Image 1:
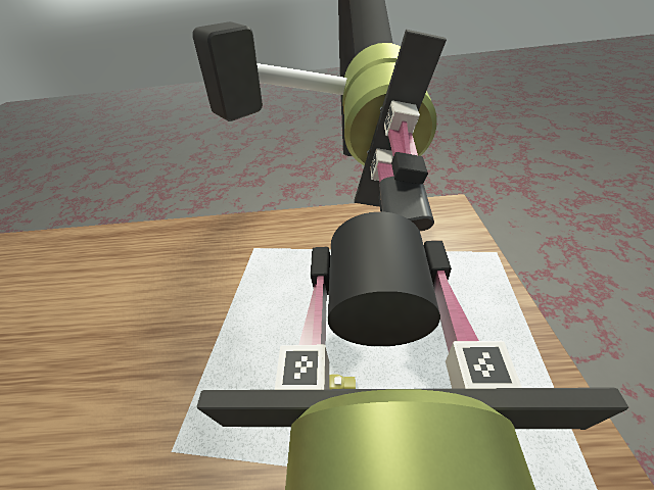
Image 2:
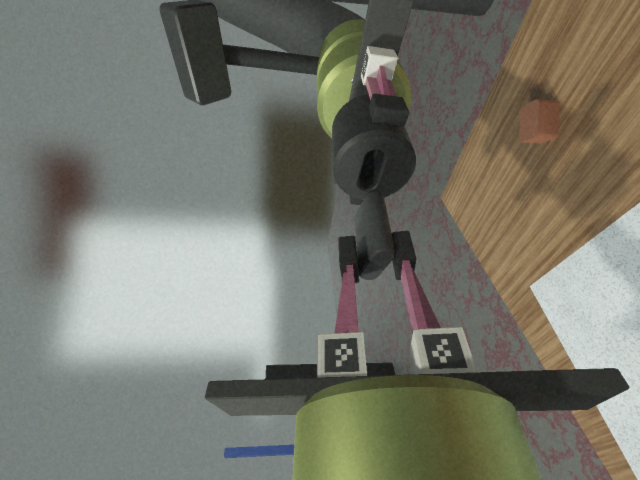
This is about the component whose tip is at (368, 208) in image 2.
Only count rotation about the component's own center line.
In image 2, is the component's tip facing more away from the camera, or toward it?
Away
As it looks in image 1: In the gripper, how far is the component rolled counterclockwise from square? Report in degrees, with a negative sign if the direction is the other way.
27
